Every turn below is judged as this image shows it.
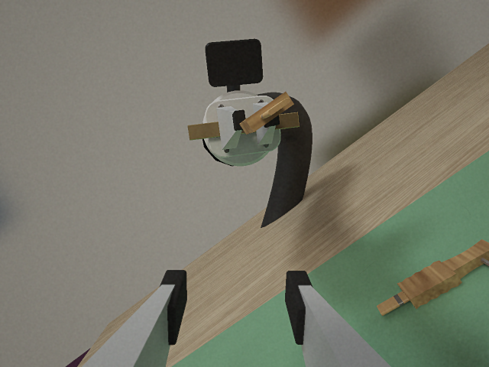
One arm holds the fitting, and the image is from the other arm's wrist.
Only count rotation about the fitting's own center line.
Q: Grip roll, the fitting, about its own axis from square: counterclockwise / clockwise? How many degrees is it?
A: 27° counterclockwise
